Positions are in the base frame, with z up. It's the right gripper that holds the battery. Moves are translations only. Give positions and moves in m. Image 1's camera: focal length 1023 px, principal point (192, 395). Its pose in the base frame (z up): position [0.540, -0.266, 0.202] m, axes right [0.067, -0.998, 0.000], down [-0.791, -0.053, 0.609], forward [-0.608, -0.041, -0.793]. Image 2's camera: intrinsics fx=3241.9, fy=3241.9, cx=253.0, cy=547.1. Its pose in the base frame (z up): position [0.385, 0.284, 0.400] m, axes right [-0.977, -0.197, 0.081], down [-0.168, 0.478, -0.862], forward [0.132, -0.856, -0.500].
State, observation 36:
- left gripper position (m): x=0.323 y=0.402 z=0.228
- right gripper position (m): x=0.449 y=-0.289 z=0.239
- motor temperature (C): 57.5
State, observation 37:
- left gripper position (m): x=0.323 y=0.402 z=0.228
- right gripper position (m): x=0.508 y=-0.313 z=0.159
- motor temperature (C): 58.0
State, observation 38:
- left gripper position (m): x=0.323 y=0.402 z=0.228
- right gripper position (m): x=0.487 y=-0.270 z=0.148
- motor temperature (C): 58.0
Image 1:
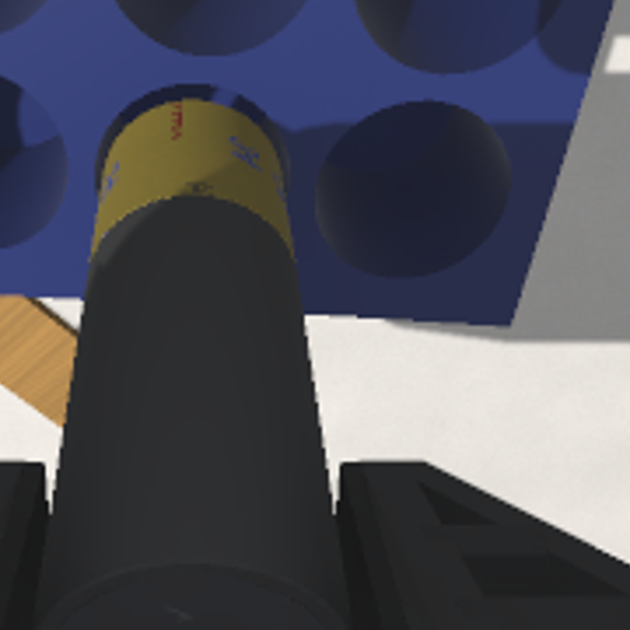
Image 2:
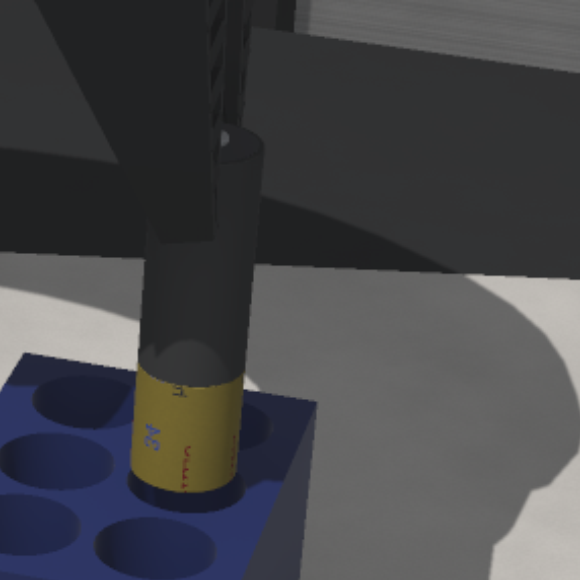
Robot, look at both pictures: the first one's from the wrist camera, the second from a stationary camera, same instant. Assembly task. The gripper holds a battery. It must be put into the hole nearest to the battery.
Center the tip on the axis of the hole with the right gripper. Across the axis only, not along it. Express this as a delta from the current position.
x=-0.001 y=0.000 z=0.000

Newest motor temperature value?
58.0 C

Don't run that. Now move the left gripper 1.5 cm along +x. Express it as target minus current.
x=0.015 y=0.000 z=0.000

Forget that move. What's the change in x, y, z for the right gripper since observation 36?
x=0.038 y=0.019 z=-0.091
